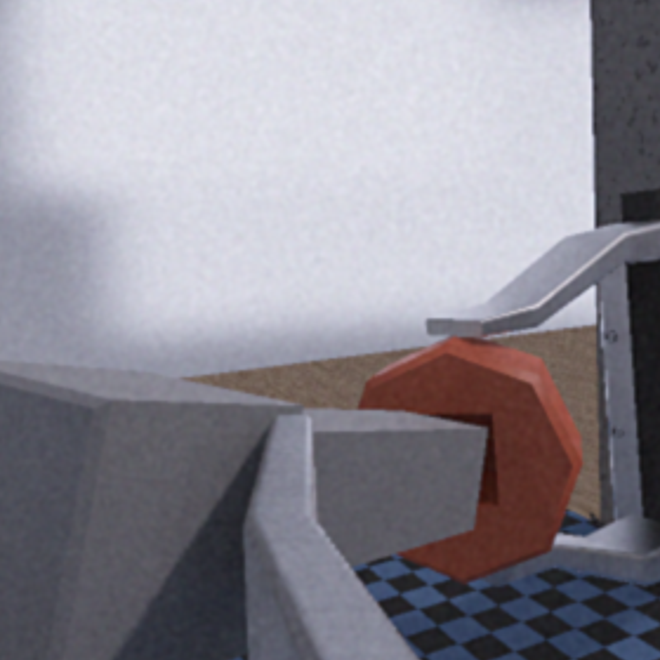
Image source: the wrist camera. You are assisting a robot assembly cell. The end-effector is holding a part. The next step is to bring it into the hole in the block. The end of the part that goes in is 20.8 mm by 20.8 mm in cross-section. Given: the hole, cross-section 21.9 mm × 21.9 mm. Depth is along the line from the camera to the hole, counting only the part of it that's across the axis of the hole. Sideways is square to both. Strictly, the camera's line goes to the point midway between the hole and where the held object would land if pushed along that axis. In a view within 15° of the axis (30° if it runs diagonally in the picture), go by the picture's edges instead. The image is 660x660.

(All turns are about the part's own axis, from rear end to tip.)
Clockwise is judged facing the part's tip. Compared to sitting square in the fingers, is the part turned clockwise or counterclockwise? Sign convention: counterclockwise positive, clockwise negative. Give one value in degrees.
10
